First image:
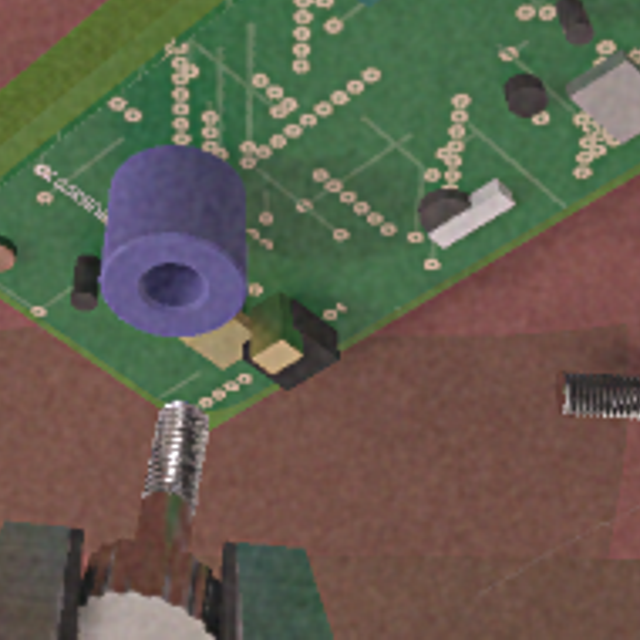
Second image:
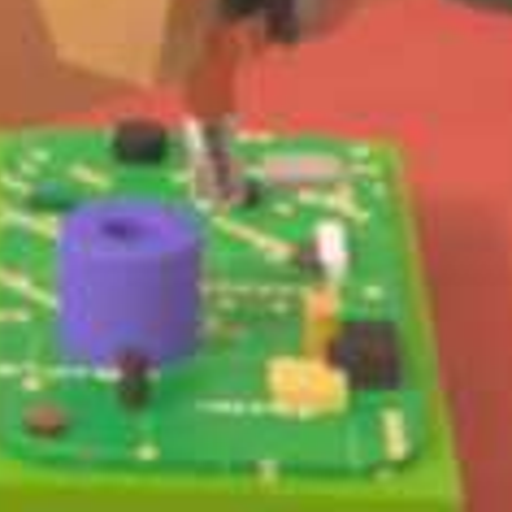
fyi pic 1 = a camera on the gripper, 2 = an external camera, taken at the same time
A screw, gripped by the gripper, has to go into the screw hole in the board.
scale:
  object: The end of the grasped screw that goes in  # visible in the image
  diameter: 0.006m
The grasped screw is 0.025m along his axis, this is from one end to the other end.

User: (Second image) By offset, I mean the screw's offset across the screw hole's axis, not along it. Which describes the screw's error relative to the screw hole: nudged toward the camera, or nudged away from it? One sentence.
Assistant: It's nudged toward the camera.
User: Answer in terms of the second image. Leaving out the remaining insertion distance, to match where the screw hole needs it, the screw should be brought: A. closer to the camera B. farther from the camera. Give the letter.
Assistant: B
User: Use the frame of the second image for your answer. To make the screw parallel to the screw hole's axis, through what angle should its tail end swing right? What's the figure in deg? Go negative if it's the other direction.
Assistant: +6
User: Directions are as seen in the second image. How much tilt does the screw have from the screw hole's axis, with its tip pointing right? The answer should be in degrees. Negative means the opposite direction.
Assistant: +6
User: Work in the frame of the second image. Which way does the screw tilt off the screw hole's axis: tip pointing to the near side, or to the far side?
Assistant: far side
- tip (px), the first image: (184, 417)
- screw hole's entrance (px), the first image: (173, 289)
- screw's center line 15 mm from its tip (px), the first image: (162, 540)
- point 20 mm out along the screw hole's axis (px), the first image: (165, 444)
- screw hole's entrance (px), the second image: (131, 227)
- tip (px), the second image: (217, 197)
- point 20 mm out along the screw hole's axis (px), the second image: (135, 72)
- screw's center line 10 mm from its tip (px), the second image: (211, 121)
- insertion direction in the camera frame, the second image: [0.01, 0.95, 0.31]
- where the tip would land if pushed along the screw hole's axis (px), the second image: (215, 257)
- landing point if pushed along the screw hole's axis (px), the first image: (186, 361)
